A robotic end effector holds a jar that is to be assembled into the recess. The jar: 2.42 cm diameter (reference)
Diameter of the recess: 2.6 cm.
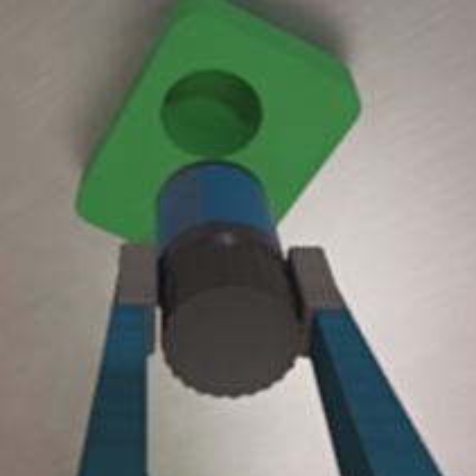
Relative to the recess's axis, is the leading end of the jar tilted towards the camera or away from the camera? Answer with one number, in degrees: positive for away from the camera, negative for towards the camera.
5

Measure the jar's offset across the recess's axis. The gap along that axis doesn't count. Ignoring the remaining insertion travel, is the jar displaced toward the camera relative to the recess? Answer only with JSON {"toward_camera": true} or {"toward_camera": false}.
{"toward_camera": false}

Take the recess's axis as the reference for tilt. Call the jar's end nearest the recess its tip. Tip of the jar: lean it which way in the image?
Right

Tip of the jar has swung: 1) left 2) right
1

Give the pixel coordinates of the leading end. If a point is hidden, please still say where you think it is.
[210, 205]

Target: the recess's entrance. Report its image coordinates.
[211, 115]

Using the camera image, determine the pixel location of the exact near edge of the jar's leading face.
[210, 163]

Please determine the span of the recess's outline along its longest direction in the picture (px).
102

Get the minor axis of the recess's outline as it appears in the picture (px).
89

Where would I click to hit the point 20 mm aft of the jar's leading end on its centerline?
[218, 258]

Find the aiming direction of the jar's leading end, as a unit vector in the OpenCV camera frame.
[0.00, -0.39, 0.92]

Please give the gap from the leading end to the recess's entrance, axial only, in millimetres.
38

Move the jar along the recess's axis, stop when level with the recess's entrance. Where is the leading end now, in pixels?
[210, 119]

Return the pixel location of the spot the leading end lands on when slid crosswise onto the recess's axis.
[211, 200]
